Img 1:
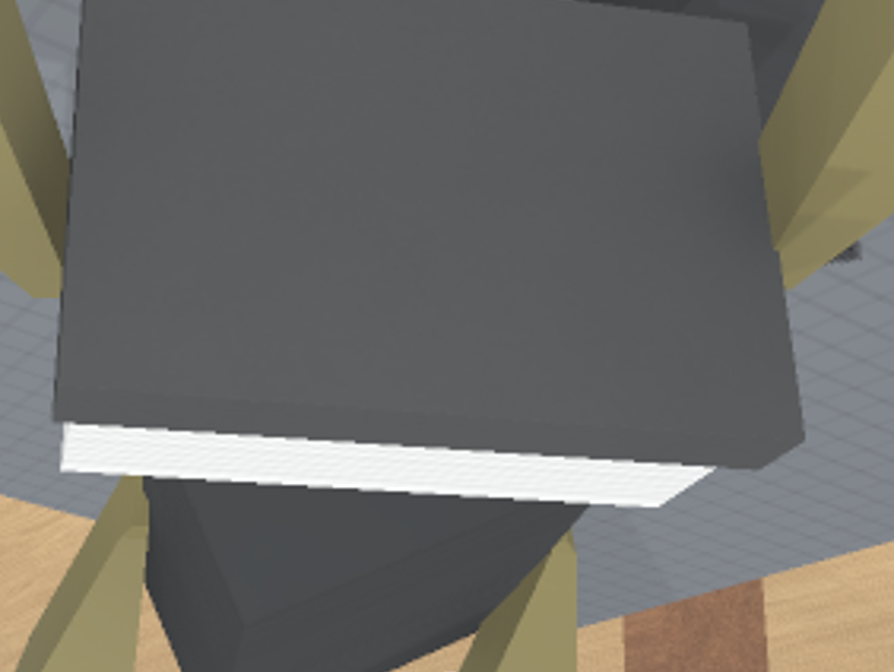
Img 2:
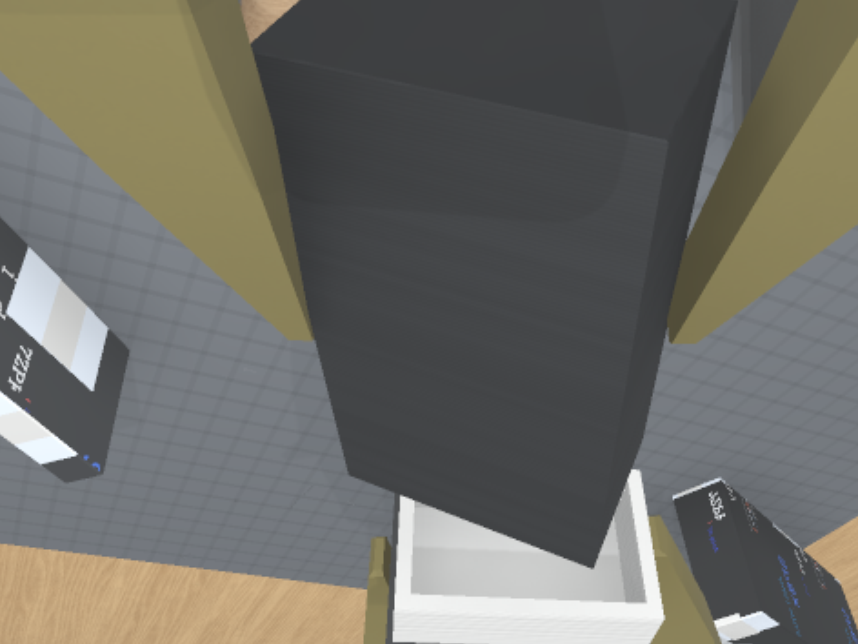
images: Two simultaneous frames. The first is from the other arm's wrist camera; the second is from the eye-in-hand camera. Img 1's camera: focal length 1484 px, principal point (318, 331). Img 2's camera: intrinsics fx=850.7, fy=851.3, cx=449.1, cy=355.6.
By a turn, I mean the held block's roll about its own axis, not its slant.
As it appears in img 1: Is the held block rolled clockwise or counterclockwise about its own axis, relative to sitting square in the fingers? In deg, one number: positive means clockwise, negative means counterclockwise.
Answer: -24
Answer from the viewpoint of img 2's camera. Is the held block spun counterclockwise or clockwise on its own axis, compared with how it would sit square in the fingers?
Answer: clockwise
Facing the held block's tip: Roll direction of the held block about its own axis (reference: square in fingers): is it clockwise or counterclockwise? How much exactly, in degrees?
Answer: counterclockwise, 24 degrees
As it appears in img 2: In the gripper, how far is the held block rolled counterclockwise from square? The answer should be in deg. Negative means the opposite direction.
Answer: -24
